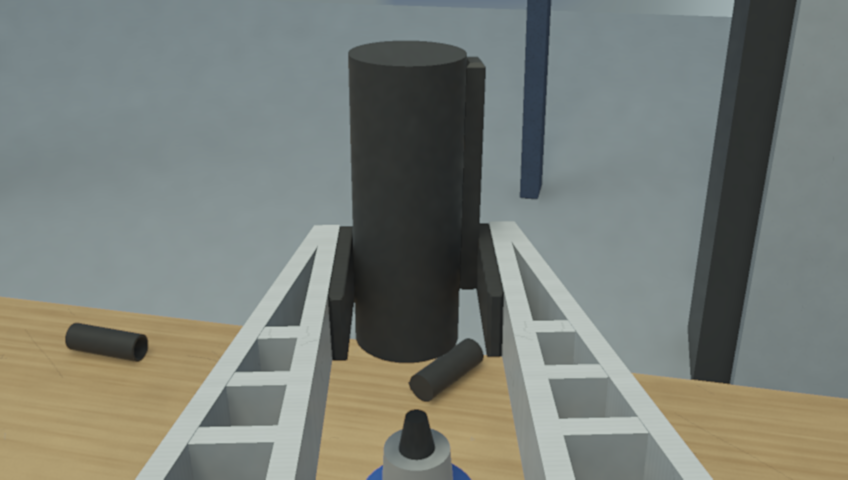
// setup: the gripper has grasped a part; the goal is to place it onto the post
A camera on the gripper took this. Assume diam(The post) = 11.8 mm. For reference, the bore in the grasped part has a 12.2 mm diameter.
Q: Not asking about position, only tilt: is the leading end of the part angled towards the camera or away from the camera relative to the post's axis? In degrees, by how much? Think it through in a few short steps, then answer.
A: Leading end at (406, 336)
30 mm back along its center line: (407, 142)
If it were straight, that would be at (401, 145)
The difference has a component of 2.9 px away from the camera
At about 2.62 px/mm, that's 2.9 / 2.62 = 1.1 mm
Its back end leans asin(1.1 / 30) = 2° that way, so its leading end points towards the camera
=> Towards, 2°
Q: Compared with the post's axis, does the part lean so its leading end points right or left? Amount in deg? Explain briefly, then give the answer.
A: Leading end at (406, 336)
30 mm back along its center line: (407, 142)
If it were straight, that would be at (401, 145)
The difference has a component of 5.7 px right
At about 7.52 px/mm, that's 5.7 / 7.52 = 0.8 mm
Its back end leans asin(0.8 / 30) = 2° that way, so its leading end points left
=> Left, 2°
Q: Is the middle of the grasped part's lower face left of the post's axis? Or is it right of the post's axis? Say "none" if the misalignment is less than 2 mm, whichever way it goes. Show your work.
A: Leading end at (406, 336), post at (416, 416)
Gap along the axis ≈ 14.5 mm
Pushed straight on, it lands at (409, 415)
Its miss has a component of 7.0 px left
Scale that way ≈ 6.44 px/mm
Offset = 7.0 / 6.44 = 1.1 mm
=> none
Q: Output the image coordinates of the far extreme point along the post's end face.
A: (415, 409)
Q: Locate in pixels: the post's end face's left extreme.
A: (404, 416)
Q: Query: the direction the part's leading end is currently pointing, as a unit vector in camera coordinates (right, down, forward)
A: [-0.01, 0.91, 0.41]
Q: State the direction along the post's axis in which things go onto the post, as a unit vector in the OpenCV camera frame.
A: [0.01, 0.89, 0.45]
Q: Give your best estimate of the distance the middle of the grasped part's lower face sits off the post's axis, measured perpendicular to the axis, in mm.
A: 1.1 mm
